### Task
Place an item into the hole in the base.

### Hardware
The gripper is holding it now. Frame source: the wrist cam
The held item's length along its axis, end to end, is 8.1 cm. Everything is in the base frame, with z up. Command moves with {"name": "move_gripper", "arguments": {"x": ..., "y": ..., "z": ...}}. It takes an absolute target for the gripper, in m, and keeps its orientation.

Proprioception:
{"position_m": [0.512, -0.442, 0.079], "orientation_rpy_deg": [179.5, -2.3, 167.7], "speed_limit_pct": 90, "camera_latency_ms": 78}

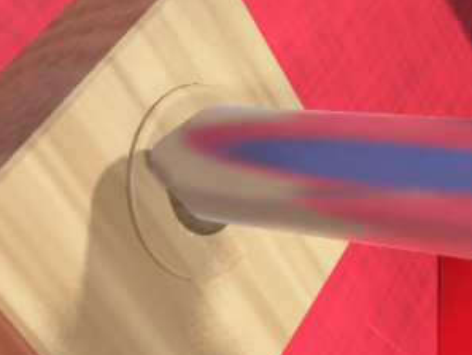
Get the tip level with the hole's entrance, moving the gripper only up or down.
{"name": "move_gripper", "arguments": {"x": 0.512, "y": -0.442, "z": 0.076}}
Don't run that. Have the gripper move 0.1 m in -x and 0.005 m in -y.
{"name": "move_gripper", "arguments": {"x": 0.412, "y": -0.447, "z": 0.079}}
